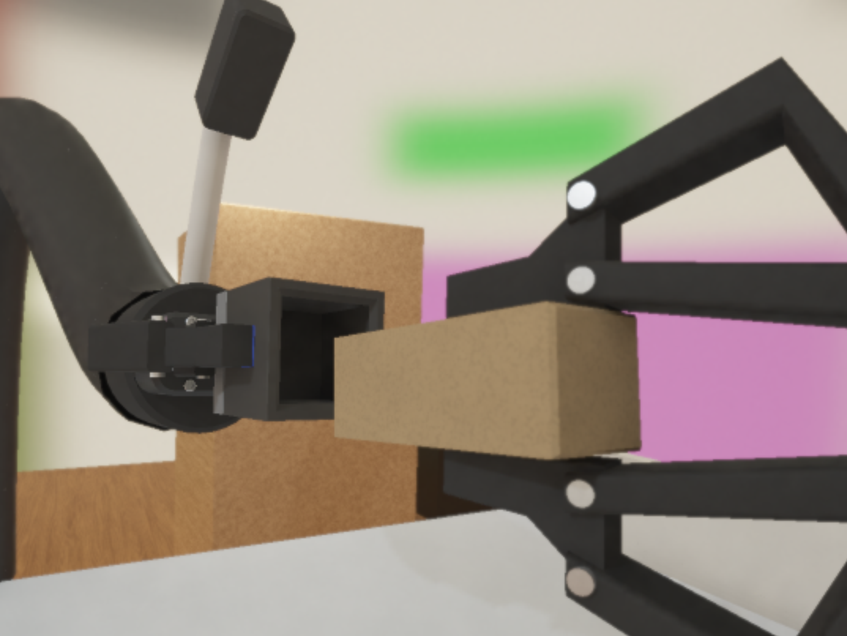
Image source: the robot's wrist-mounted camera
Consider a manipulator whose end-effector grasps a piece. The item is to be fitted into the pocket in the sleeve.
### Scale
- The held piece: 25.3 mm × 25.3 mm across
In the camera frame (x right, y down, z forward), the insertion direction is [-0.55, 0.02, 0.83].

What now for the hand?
Swing the piece's tail end 2° toward the bottom of the picture, pivoting on its tip. Shift the piece 10 mm toward the top of the picture. Then guide it straight in.
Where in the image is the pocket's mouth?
[330, 351]
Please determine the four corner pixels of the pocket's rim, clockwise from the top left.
[284, 295], [373, 305], [371, 403], [282, 404]
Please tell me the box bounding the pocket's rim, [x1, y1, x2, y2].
[282, 295, 373, 404]
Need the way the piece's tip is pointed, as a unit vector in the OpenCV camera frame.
[-0.55, 0.06, 0.83]
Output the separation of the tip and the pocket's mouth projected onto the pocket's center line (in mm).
23
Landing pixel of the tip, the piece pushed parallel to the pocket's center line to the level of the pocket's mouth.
[328, 386]
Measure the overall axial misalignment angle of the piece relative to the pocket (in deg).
2
